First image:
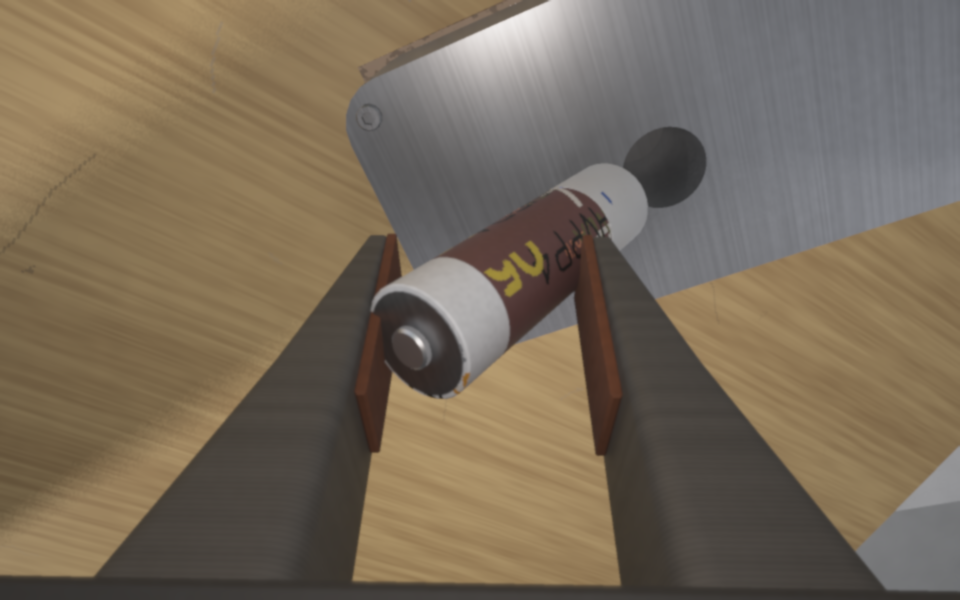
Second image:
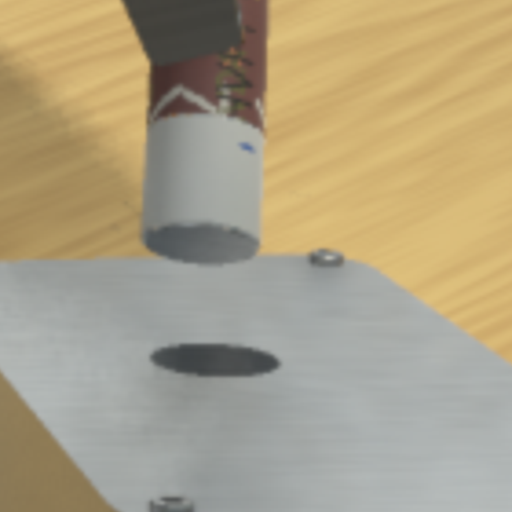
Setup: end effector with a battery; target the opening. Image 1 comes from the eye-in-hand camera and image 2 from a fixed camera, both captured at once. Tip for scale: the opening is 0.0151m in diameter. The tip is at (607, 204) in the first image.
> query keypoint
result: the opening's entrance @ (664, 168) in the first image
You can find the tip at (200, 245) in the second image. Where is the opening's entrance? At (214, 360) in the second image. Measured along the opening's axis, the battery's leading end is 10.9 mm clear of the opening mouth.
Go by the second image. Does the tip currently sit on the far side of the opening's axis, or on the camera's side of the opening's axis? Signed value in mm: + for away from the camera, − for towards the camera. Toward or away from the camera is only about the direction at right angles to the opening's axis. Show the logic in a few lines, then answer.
The second image: tip at (200, 245), opening at (214, 360)
The first image: tip at (607, 204), opening at (664, 168)
Let g be the gap along the axis, d the offset away from the second image's camera, and s the offset to the right in the second image
s ≈ -1.9 mm
In the second image it looks 13.6 mm out along the axis: 0.97 g + 0.26 d = 13.6
In the first image it looks -10.5 mm across the axis (right is positive): -0.77 d + 0.64 s = -10.5
Solving: g = 10.8 mm, d = 12.1 mm
So: 12.1

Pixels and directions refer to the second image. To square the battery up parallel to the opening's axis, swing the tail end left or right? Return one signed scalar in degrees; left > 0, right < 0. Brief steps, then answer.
Tip at (200, 245)
20 mm back along its center line: (206, 94)
If it were straight, that would be at (201, 82)
The difference has a component of 4.7 px right
At about 8.37 px/mm, that's 4.7 / 8.37 = 0.6 mm
Its tail end leans asin(0.6 / 20) = 2° that way, so its tip points left
So: 2

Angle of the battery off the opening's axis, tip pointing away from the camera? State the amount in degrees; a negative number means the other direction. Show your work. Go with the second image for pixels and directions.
If it were straight, the battery would be seen about 77° from end-on
It's seen about 111° from end-on
Its tail end leans 111 - 77 = 34° away from the camera, so its tip points towards the camera
So: -34
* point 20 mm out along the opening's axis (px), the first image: (697, 206)
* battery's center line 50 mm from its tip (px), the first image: (415, 345)
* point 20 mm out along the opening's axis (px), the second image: (216, 193)
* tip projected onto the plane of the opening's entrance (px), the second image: (199, 333)
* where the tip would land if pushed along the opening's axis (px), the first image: (597, 184)

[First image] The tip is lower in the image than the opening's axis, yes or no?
yes

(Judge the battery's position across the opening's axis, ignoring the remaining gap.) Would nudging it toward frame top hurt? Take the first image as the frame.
No
